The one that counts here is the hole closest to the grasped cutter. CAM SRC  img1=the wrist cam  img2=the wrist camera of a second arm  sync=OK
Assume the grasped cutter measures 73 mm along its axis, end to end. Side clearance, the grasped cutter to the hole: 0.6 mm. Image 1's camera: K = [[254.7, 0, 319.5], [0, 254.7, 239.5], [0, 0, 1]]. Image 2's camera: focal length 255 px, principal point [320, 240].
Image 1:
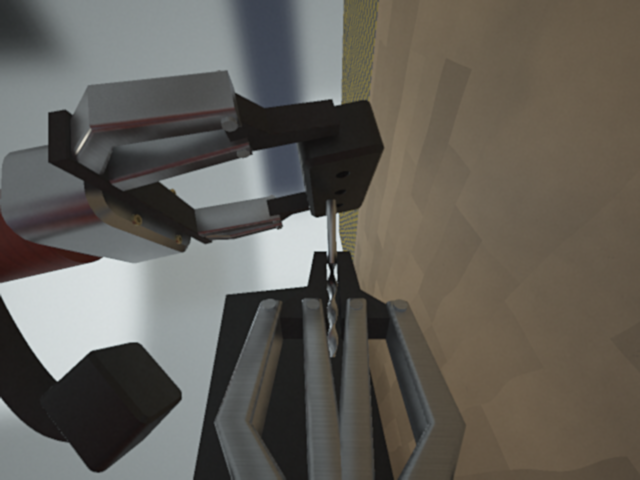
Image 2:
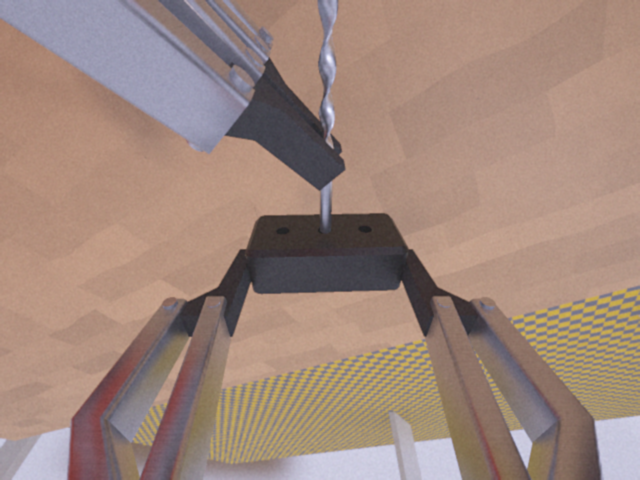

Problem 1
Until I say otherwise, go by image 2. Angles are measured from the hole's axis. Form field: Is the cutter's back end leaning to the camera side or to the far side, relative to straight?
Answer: The back end leans 13° to the camera side.
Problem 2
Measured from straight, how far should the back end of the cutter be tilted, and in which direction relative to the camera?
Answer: 13°, away from the camera
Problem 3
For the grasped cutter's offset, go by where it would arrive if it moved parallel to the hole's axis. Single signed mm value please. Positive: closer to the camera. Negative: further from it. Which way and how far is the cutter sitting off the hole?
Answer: 5.2
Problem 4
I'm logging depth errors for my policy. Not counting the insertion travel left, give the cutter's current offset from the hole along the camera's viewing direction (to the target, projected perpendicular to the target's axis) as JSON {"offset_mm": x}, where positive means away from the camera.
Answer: {"offset_mm": -5.2}
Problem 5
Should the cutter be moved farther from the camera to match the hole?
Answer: Yes
